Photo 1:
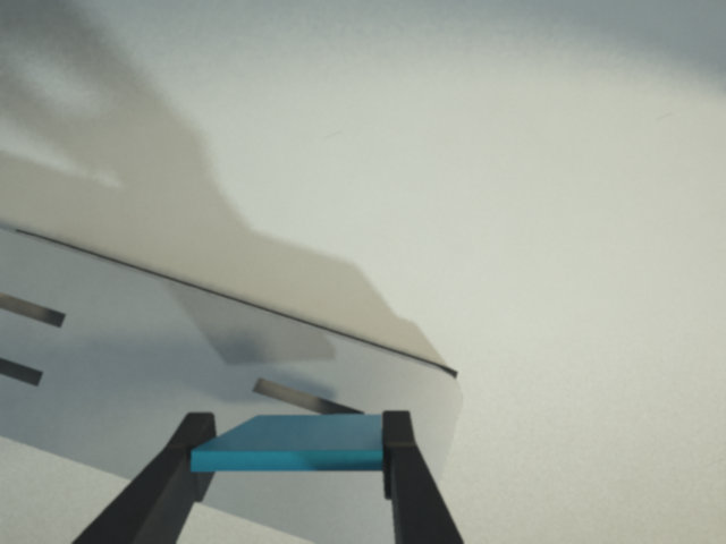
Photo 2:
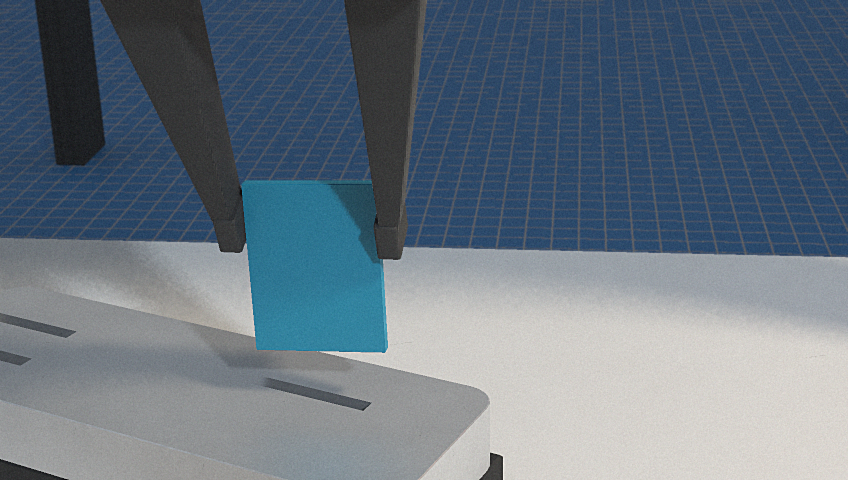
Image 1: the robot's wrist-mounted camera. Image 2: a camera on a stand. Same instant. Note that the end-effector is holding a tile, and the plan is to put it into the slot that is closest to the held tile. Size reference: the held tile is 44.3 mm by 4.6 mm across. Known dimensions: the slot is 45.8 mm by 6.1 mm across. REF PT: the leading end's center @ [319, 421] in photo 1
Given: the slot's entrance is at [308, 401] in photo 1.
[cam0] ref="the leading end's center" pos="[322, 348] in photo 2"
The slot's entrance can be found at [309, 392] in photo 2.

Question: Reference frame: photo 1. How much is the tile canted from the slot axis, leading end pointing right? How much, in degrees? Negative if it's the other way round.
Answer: 2

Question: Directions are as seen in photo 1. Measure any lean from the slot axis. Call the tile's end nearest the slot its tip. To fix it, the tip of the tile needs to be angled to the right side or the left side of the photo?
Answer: It needs to be angled to the left side.

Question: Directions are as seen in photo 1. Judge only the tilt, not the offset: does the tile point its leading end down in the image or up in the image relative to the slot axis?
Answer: down

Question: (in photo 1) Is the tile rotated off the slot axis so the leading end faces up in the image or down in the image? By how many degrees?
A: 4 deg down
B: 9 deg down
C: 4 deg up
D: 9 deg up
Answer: A

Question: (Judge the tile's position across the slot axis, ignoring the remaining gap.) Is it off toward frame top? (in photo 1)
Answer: No

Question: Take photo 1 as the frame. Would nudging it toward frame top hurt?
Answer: No

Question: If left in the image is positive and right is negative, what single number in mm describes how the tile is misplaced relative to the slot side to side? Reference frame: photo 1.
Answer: -6.2 mm

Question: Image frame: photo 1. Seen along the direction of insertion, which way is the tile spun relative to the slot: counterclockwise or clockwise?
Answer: It's spun counterclockwise.

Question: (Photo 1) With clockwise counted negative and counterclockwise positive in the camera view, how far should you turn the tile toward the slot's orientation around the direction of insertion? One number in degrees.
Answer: -18°

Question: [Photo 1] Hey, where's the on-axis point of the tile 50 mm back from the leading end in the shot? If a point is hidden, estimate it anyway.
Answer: [292, 452]

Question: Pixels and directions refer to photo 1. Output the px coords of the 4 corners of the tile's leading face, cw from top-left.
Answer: [257, 414], [380, 414], [381, 427], [257, 428]

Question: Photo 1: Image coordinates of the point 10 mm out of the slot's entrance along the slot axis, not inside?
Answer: [305, 406]

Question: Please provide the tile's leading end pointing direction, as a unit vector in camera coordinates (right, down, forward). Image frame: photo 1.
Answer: [0.03, 0.17, 0.98]

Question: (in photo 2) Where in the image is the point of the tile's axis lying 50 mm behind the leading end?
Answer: [311, 206]

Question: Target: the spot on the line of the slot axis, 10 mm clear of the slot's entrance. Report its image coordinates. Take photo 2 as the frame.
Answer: [308, 366]

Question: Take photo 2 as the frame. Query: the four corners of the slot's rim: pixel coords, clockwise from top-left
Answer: [249, 382], [259, 375], [372, 402], [363, 410]

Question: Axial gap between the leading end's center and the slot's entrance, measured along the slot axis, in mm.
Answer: 19.0 mm

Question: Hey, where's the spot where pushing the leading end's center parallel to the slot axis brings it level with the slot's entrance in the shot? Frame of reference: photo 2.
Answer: [324, 398]

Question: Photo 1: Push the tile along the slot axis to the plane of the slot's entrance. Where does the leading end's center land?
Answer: [323, 410]

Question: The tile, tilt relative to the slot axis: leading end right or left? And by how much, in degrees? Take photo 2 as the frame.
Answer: right, 1 deg
